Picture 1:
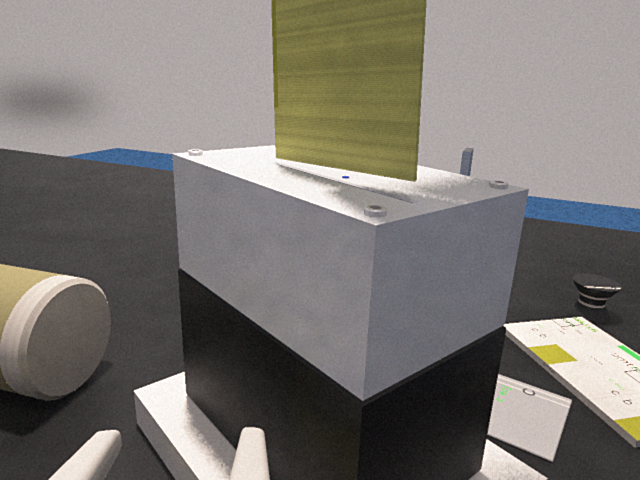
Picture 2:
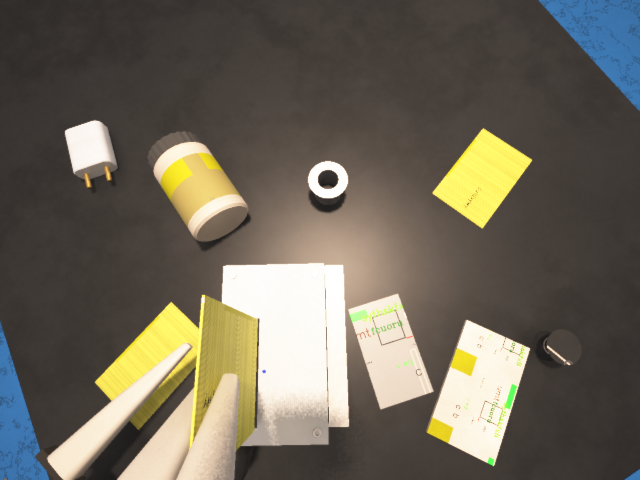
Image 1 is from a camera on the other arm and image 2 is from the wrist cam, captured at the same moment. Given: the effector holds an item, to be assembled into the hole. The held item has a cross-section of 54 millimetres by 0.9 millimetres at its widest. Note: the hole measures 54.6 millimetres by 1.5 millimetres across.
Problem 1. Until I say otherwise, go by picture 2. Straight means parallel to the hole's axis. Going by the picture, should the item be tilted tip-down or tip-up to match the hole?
tip-up
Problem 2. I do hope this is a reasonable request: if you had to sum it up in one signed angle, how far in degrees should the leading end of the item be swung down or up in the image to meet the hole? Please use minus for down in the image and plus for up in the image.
+3°
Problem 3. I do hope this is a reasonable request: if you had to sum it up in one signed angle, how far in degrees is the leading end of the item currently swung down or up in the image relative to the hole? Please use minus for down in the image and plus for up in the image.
-3°
